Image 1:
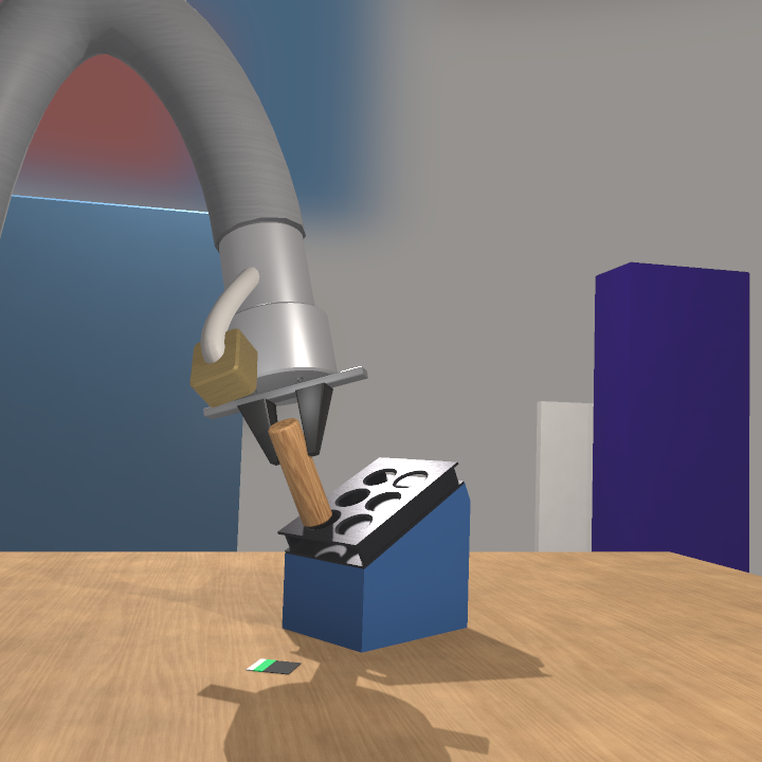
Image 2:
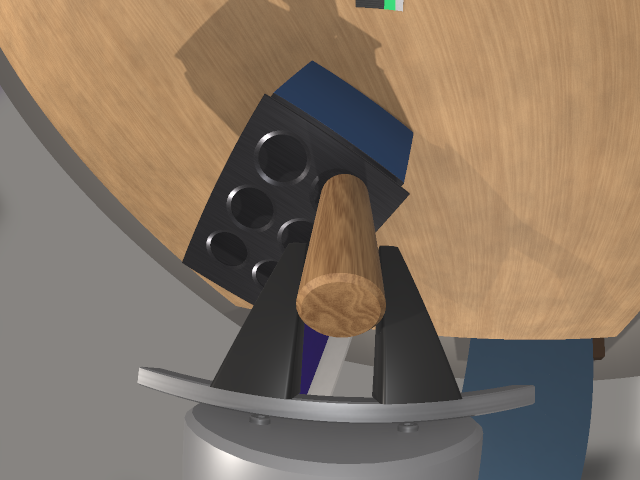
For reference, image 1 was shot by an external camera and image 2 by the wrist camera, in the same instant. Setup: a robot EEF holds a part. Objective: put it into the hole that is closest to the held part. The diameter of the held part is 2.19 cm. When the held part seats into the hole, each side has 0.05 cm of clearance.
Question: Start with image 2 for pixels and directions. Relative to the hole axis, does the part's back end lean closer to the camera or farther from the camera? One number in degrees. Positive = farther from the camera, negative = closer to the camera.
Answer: 0

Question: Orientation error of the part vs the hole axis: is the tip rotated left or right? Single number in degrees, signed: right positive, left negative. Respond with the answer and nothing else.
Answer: 0

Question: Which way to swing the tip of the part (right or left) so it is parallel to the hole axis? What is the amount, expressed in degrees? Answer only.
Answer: 0°

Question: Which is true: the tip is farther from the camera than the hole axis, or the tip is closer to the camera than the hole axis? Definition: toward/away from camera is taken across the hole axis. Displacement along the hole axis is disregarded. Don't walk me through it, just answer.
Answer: Closer
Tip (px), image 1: [317, 519]
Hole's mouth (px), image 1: [323, 519]
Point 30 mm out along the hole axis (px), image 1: [309, 481]
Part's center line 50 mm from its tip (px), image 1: [294, 456]
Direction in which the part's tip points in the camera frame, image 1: [0.30, 0.92, 0.27]
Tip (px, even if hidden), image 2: [344, 195]
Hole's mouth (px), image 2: [337, 196]
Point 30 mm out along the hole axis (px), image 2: [335, 225]
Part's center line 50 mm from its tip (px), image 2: [343, 256]
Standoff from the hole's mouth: 1 mm
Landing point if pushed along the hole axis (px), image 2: [344, 194]
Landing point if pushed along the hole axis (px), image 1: [318, 521]

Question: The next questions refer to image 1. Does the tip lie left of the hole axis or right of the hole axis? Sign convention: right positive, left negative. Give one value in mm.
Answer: -3

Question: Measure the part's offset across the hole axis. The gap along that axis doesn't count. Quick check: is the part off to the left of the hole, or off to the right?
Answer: It's off to the left.
